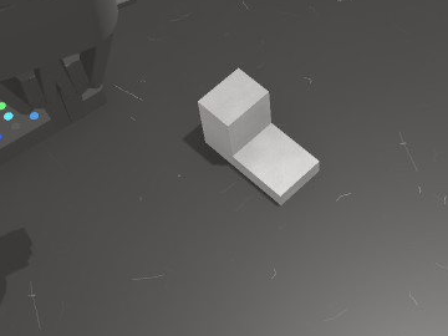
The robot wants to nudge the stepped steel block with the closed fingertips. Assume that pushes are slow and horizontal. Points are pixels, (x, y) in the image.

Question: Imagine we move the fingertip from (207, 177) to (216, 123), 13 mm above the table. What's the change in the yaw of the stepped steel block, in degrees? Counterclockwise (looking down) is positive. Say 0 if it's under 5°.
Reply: -41
